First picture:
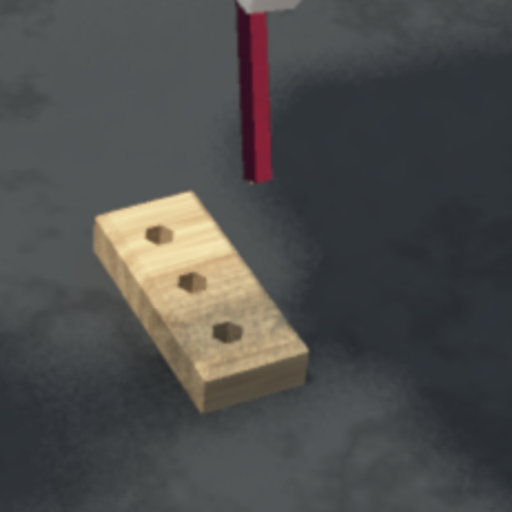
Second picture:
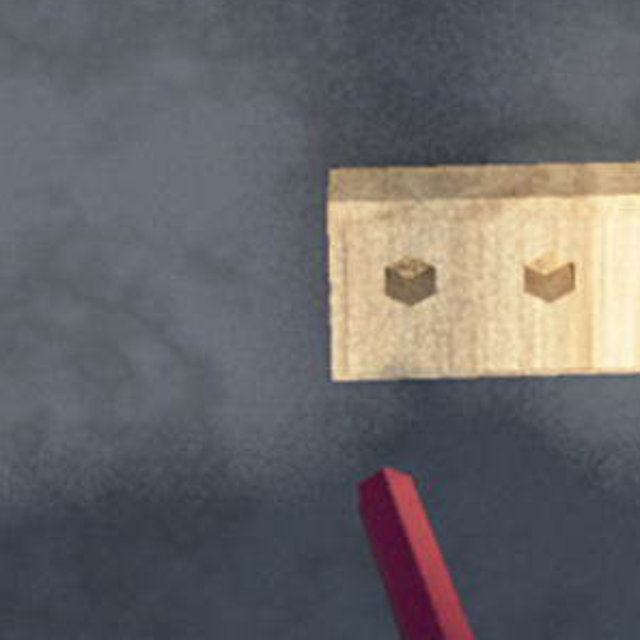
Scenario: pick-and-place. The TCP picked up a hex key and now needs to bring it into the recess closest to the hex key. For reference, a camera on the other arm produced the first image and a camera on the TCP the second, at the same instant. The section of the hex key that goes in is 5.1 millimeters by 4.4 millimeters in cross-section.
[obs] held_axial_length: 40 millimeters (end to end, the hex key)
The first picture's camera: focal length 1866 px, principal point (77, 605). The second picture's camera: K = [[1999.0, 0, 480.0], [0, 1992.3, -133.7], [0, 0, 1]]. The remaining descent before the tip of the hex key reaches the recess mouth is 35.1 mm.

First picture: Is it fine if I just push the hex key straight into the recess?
No. Tilt the hex key's rear end 8 deg right and 8 deg closer to the camera, pivoting on its tip. Move the hex key 2.1 mm left and 2.1 mm farther from the camera. Then guide it straight in.
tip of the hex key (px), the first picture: (257, 176)
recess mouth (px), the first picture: (227, 332)
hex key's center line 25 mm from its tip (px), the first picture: (252, 27)
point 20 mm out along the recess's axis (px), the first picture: (237, 242)
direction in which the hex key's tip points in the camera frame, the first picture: [0.10, 0.74, 0.67]
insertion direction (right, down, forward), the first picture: [-0.02, 0.63, 0.78]
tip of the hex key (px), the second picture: (383, 492)
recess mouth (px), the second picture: (410, 281)
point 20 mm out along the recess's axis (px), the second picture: (413, 387)
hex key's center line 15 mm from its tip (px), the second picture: (420, 596)
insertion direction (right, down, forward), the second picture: [-0.05, -0.28, 0.96]
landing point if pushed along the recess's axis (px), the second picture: (381, 288)
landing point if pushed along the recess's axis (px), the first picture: (238, 341)
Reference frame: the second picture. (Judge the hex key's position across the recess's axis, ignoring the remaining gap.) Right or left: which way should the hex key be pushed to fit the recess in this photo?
It should be pushed to the right.
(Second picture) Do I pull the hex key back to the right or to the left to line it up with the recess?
right
